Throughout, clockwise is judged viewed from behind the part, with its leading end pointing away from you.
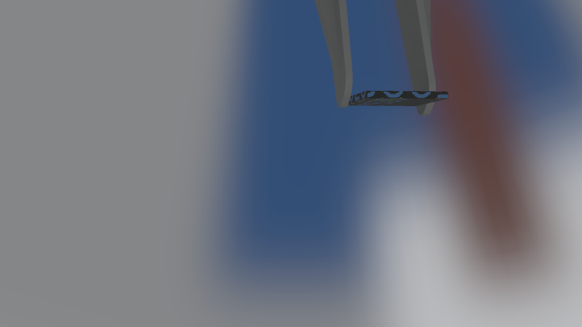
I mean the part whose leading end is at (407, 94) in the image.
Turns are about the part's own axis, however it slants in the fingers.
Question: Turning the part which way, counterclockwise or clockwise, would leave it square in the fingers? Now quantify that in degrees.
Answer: Counterclockwise, 5°
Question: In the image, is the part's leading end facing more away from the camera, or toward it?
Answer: Toward
